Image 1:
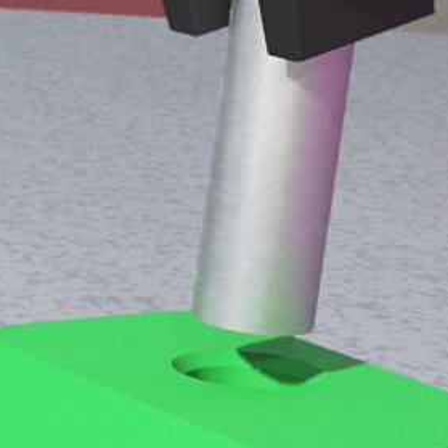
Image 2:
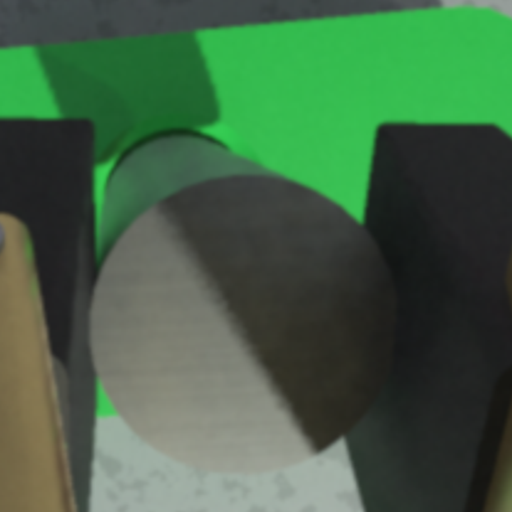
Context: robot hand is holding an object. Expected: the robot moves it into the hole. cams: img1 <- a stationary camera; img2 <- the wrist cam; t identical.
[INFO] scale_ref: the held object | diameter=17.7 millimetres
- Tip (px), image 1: (252, 319)
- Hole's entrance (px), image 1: (247, 369)
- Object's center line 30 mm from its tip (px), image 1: (281, 111)
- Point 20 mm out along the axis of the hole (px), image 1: (259, 230)
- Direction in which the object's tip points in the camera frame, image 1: [-0.14, 0.98, 0.17]
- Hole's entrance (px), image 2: (178, 206)
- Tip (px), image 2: (180, 216)
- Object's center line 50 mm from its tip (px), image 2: (235, 312)
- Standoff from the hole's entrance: 7.1 mm
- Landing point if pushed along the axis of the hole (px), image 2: (178, 206)
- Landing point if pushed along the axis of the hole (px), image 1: (247, 369)
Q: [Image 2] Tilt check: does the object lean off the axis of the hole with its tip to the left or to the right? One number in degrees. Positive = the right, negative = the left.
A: -2
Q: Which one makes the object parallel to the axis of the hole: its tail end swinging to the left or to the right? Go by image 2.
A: Left
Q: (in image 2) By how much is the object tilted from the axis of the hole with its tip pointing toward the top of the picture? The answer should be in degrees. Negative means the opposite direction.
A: -3
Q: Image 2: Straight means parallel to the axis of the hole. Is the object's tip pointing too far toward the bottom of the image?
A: Yes
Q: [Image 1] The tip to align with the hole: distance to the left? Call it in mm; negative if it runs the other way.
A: 0.0
